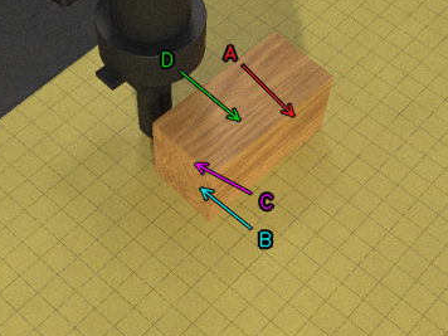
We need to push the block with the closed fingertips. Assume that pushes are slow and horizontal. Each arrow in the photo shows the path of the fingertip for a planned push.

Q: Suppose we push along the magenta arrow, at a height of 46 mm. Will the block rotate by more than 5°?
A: Yes

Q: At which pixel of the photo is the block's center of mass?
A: [242, 125]

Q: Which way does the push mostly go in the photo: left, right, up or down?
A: left

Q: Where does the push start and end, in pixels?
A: From [250, 193] to [196, 164]
